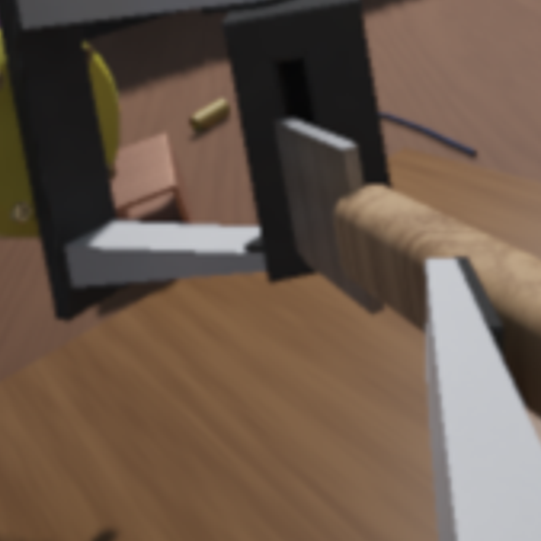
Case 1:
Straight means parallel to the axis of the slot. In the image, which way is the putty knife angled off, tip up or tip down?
Tip down
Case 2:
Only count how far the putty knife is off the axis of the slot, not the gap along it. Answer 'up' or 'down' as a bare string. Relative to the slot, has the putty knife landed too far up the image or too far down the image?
down
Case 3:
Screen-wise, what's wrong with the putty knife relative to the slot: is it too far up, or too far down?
It's too far down on the screen.
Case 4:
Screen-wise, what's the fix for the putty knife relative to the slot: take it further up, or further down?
Take it further up on the screen.
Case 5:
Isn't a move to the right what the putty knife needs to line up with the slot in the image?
Yes
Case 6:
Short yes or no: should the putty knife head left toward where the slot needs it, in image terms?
No
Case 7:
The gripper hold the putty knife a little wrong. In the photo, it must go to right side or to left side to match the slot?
Right side
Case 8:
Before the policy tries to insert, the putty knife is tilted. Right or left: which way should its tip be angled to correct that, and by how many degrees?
Right, 20 degrees
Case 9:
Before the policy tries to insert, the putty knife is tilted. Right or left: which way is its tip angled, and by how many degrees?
Left, 20 degrees
